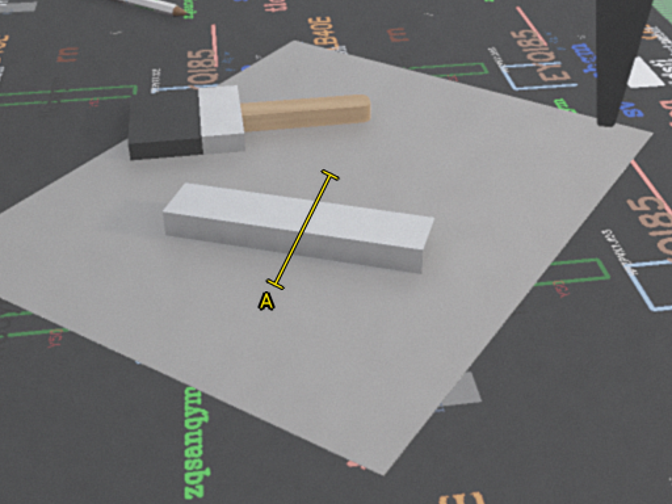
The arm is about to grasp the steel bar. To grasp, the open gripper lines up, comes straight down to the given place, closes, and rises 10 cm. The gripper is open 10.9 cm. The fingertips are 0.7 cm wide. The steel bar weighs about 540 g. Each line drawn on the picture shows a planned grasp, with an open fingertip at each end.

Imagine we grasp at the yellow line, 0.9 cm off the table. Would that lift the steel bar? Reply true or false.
true
